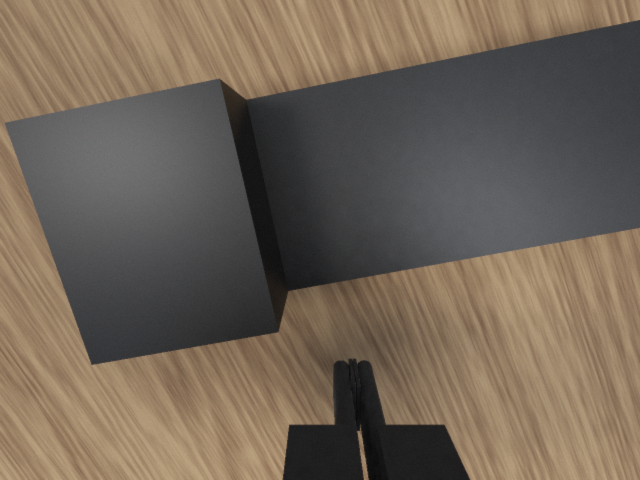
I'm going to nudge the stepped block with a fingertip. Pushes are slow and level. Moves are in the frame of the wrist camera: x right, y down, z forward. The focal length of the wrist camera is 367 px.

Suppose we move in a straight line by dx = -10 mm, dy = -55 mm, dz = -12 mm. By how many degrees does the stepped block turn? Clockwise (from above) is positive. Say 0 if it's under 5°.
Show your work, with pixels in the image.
The push goes from [351, 378] to [321, 208].
In the image, it goes mostly up.
The center of mass is at [314, 192].
The push's line passes through the center of mass.
Pushing up, through the center of mass, slides it with almost no turn.
Answer: 0
